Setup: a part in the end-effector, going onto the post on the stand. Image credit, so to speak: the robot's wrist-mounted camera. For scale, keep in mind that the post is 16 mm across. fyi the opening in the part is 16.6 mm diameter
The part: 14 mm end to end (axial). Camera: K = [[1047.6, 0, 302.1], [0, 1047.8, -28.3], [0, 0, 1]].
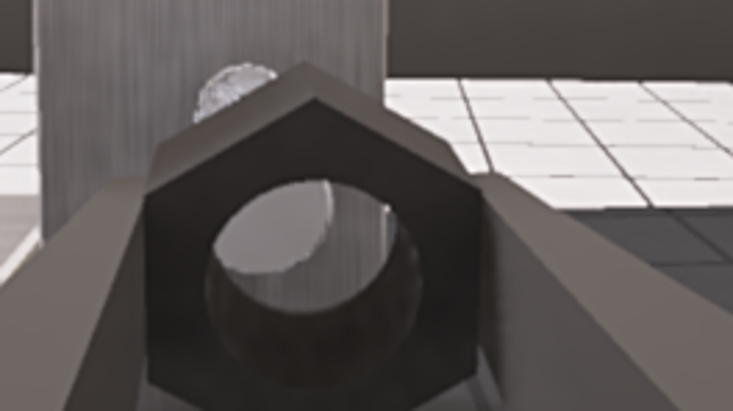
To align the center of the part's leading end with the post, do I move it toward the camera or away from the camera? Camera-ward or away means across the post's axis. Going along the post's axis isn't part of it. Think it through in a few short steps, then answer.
Leading end at (303, 222), post at (262, 208)
Gap along the axis ≈ 21.3 mm
Pushed straight on, it lands at (286, 161)
Its miss has a component of 40.0 px toward the camera
Scale that way ≈ 8.94 px/mm
Offset = 40.0 / 8.94 = 4.5 mm
So: away
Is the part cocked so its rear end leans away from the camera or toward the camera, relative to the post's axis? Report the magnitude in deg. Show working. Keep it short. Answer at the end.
Leading end at (303, 222)
10 mm back along its center line: (311, 267)
If it were straight, that would be at (315, 261)
The difference has a component of 5.0 px away from the camera
At about 12.18 px/mm, that's 5.0 / 12.18 = 0.4 mm
Its rear end leans asin(0.4 / 10) = 2° that way, so its leading end points toward the camera
So: away, 2 degrees
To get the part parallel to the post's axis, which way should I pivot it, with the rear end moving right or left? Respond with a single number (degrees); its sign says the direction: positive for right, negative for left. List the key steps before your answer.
Leading end at (303, 222)
10 mm back along its center line: (311, 267)
If it were straight, that would be at (315, 261)
The difference has a component of 5.7 px left
At about 12.57 px/mm, that's 5.7 / 12.57 = 0.5 mm
Its rear end leans asin(0.5 / 10) = 3° that way, so its leading end points right
So: 3
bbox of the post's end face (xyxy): [196, 143, 327, 272]
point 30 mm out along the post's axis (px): (281, 318)
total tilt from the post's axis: 4 degrees
